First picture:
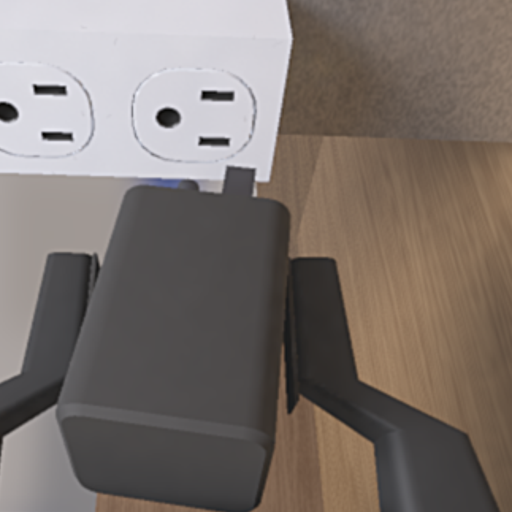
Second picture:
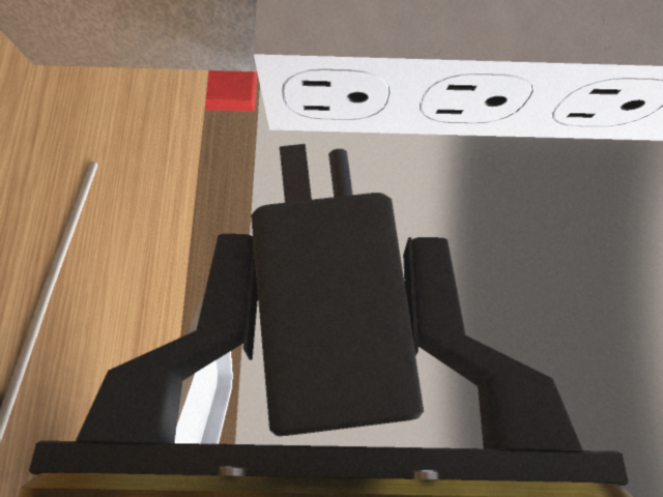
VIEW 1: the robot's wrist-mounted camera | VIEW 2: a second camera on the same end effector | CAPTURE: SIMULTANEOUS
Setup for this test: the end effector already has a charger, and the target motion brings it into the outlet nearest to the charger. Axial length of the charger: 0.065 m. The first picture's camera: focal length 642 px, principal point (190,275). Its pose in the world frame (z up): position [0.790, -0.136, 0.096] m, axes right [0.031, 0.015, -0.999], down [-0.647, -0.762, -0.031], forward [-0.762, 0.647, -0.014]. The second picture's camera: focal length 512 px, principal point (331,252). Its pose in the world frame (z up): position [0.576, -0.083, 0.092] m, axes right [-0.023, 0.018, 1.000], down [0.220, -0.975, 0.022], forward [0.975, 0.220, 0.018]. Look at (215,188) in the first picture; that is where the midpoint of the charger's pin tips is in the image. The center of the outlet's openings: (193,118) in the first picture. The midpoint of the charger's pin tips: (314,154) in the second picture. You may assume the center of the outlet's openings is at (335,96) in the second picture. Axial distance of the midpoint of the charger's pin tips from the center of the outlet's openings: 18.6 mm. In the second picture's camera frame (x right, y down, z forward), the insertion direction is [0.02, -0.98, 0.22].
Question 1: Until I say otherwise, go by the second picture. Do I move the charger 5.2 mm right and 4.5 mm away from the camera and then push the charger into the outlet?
Not yet. Swing the charger's rear end 7.7 degrees left, pivoting on its tip. Then make that move, and guide it straight in.
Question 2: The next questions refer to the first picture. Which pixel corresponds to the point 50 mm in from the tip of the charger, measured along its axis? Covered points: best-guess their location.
(178,387)
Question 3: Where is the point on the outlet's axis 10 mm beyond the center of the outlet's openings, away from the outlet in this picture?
(193,146)
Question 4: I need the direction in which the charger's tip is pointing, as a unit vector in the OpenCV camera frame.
[0.15, -0.76, 0.64]
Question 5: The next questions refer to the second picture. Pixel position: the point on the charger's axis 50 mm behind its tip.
(338,355)
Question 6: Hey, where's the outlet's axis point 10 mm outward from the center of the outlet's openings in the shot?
(335,131)
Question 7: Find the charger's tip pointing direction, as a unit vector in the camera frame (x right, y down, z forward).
[-0.12, -0.97, 0.22]
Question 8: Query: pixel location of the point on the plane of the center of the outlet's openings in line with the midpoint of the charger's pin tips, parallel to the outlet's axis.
(316,87)
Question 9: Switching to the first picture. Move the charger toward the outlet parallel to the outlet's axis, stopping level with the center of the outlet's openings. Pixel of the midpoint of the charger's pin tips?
(214,135)
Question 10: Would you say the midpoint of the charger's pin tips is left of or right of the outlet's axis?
right
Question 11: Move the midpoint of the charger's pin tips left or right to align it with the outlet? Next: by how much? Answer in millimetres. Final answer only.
left, 5.0 mm
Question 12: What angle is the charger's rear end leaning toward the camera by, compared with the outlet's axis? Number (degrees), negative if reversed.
-0.1
